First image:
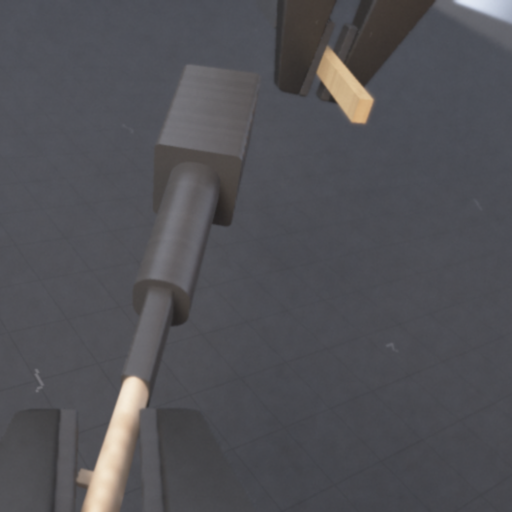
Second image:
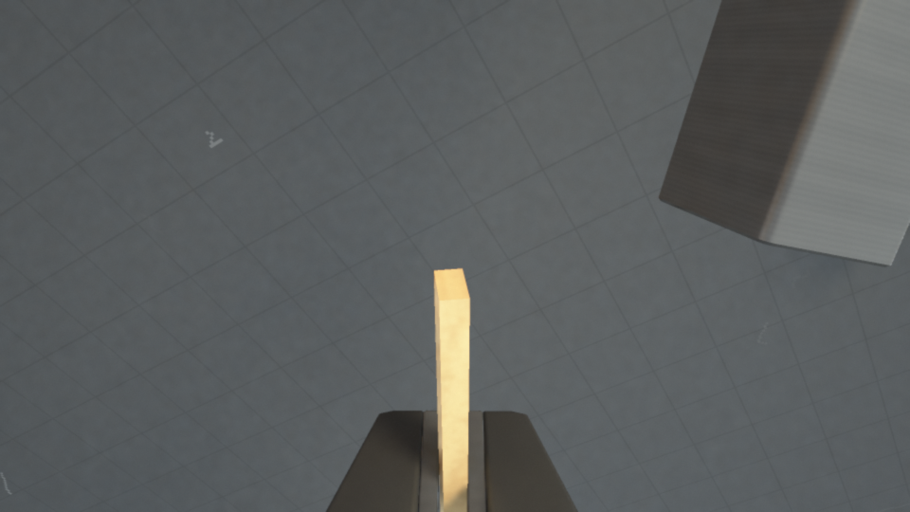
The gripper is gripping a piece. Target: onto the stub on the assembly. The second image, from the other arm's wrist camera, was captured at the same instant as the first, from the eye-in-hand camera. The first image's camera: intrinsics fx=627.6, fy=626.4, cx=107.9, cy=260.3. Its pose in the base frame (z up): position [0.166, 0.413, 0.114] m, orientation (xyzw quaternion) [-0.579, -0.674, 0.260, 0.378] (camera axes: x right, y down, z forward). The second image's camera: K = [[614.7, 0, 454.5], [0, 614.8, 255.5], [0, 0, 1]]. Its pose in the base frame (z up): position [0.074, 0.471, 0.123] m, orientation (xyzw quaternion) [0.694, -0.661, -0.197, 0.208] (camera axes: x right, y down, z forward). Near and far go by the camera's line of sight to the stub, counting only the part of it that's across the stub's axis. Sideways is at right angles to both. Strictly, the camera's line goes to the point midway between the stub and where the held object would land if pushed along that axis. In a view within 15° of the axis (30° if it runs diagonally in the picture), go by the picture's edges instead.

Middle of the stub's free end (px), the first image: (362, 111)
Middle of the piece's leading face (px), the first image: (218, 105)
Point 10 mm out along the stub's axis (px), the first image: (379, 132)
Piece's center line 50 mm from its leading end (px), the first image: (161, 300)
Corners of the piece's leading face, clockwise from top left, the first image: (184, 62), (261, 73), (249, 144), (179, 133)
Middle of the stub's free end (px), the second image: (451, 284)
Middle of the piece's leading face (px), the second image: (763, 230)
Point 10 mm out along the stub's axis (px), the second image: (450, 191)
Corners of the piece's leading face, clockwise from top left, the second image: (653, 198), (762, 220), (895, 269), (764, 245)
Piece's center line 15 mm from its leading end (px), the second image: (820, 77)
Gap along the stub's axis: 4 mm
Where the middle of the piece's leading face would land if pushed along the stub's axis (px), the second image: (753, 263)
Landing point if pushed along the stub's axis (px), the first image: (215, 97)

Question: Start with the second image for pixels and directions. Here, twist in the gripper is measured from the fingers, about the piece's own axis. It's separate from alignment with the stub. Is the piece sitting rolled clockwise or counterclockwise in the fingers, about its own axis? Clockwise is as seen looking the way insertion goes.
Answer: Counterclockwise

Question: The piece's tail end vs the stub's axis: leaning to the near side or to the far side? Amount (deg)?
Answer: Far side, 19.6°

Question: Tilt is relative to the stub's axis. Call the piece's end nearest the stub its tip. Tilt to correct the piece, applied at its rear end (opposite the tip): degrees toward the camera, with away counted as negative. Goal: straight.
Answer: 19.6°

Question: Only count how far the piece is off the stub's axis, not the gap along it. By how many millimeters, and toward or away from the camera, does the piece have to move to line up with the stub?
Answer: 12 mm toward the camera.

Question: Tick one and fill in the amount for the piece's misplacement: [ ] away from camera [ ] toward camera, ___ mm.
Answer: Away from camera, 12 mm

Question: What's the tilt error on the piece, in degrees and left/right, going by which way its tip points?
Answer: 8.0° left

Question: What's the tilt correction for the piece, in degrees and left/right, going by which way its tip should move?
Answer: 8.0° right

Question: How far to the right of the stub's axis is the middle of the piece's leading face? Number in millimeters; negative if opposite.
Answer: 29

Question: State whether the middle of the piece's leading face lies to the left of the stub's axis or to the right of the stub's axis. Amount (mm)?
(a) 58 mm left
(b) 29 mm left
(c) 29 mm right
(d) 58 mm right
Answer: c

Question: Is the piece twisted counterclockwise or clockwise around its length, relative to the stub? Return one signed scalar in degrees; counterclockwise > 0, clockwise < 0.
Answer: 5.1

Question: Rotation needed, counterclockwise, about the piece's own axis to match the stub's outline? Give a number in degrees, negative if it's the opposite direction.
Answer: -5.1

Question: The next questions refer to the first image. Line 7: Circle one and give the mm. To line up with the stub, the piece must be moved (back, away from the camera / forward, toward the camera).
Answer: Back, away from the camera, 21 mm

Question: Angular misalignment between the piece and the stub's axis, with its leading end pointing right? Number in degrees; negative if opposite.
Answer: 21.1

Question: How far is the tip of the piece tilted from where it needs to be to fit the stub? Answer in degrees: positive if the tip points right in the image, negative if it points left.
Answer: +21.1°
